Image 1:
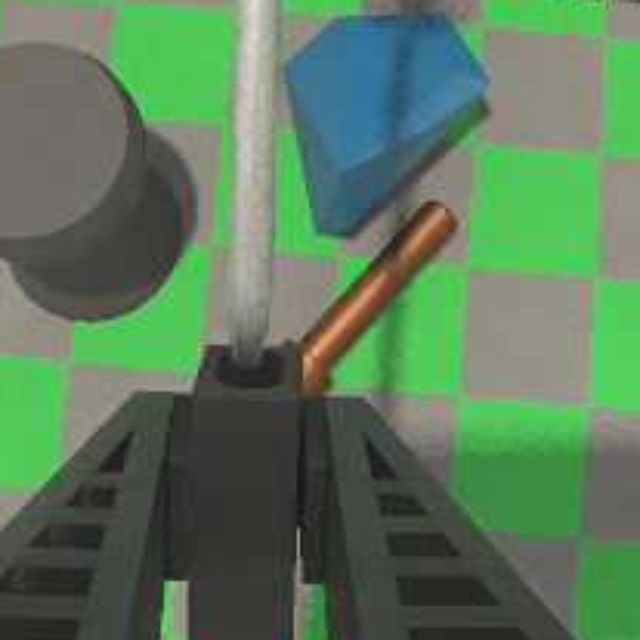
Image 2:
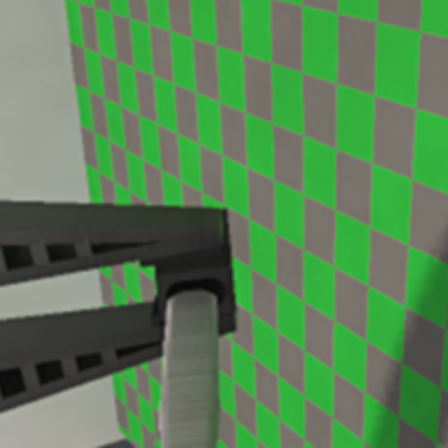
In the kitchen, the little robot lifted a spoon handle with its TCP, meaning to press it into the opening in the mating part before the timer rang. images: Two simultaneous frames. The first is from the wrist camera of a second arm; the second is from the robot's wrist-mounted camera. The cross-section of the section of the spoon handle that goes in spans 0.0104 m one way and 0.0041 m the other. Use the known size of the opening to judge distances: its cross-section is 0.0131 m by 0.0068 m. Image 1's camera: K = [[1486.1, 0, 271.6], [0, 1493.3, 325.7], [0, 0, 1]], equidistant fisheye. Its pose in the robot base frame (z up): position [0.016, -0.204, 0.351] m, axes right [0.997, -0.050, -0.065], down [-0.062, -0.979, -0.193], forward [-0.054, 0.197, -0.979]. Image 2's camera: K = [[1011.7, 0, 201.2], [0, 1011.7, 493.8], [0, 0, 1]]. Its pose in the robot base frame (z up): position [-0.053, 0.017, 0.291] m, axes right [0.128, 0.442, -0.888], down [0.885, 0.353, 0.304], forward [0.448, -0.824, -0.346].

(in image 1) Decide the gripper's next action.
It's lined up and straight, so push it straight in.
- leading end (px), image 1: [249, 358]
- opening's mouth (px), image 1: [250, 368]
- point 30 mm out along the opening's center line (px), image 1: [258, 69]
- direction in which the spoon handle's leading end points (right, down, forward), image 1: [-0.03, 0.96, 0.28]
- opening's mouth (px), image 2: [196, 294]
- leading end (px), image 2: [192, 296]
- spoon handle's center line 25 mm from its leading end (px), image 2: [191, 345]
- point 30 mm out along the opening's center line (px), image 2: [196, 353]
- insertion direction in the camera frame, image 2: [-0.01, -0.54, 0.84]
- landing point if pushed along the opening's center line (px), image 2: [192, 294]
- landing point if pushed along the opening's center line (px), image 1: [248, 370]

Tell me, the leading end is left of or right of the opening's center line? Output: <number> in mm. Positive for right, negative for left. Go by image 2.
-0.8
